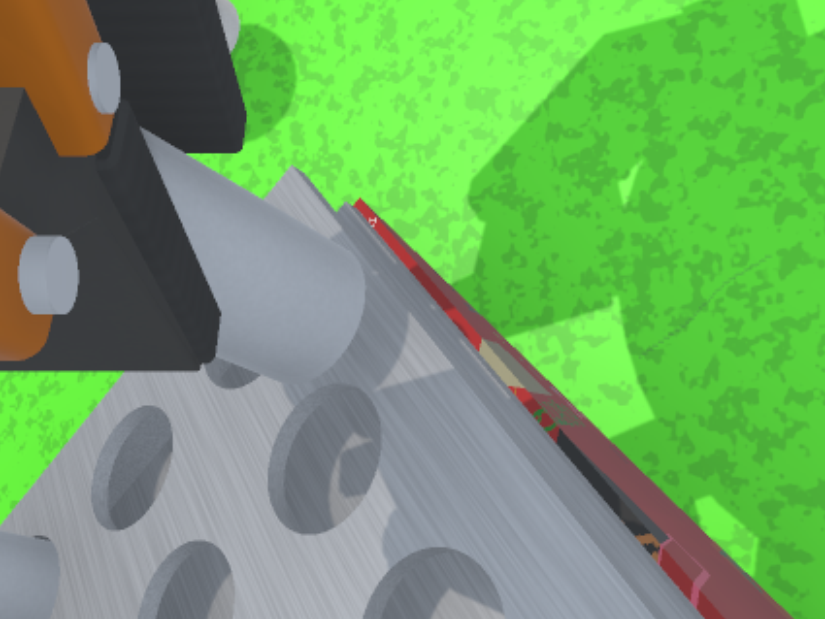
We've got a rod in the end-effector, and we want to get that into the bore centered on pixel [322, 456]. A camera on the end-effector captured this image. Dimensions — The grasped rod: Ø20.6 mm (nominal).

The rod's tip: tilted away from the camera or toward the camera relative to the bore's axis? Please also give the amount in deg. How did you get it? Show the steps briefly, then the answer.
If it were straight, the rod would be seen about 52° from end-on
It's seen about 50° from end-on
Its rear end leans 52 - 50 = 2° toward the camera, so its tip points away from the camera
=> away, 2 degrees
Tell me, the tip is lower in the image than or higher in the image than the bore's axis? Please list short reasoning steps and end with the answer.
Tip at (308,313), bore at (322,456)
Gap along the axis ≈ 10.1 mm
Pushed straight in, it lands at (357,338)
Its miss has a component of 122.2 px up in the image
Scale that way ≈ 7.02 px/mm
Offset = 122.2 / 7.02 = 17.4 mm
=> higher
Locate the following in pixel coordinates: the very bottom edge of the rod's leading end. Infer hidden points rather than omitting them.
(278,381)
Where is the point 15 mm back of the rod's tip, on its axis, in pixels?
(226,272)
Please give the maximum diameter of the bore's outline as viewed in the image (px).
157 px
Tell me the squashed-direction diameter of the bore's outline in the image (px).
105 px
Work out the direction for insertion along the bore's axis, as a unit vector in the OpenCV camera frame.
[0.60, 0.36, 0.71]
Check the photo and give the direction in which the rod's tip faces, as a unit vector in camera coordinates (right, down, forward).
[0.59, 0.34, 0.73]
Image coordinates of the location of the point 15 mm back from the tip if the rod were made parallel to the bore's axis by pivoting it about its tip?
(225,269)
